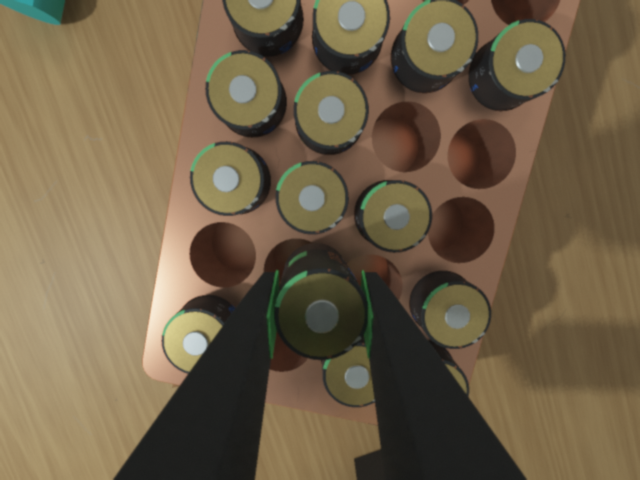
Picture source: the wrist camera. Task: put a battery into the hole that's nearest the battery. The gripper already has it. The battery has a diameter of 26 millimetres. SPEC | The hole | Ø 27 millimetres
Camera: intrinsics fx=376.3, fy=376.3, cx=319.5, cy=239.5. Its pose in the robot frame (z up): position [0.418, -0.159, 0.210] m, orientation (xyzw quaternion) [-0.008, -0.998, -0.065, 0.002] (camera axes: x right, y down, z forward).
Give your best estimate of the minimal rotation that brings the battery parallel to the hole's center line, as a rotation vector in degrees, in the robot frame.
[0, 2, 0]
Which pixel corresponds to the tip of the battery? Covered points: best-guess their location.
(315, 274)
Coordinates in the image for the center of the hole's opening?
(296, 271)
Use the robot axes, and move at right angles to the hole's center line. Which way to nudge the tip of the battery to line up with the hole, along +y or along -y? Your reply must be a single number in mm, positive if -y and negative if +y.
1.2
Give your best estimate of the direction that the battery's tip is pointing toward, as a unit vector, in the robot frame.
[0.04, 0.00, -1.00]
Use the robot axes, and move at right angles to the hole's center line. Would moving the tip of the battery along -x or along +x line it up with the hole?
+x
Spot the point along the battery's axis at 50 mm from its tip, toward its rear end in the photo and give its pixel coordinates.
(321, 315)
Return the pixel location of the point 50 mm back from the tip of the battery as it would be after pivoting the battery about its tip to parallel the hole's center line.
(314, 315)
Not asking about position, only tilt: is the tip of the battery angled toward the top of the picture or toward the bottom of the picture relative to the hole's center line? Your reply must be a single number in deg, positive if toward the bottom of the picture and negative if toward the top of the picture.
0.0
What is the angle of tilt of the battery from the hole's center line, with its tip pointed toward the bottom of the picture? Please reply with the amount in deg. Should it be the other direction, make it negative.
0.0
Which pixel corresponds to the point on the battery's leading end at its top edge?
(315, 242)
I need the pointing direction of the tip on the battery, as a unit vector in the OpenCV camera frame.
[-0.04, -0.13, 0.99]
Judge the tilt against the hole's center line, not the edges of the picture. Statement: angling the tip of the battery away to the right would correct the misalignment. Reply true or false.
true
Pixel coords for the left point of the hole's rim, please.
(263, 271)
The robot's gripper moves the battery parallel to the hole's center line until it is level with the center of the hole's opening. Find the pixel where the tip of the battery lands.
(315, 273)
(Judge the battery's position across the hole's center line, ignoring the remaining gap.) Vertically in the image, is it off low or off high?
Low
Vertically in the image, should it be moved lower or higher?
Higher
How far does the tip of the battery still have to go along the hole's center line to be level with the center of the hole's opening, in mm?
Unclear when looking along the axis: probably 0 to 11 mm. A look from the side would help.
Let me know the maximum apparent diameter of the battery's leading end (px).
64 px
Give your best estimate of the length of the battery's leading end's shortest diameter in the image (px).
63 px
